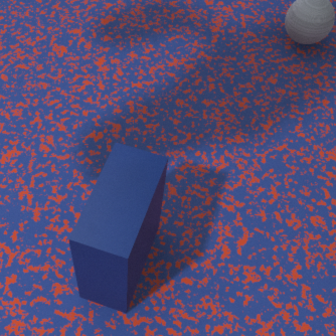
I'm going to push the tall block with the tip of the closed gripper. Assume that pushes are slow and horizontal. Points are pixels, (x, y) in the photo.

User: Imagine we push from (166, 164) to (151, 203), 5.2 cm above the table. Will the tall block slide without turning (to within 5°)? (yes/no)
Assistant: no
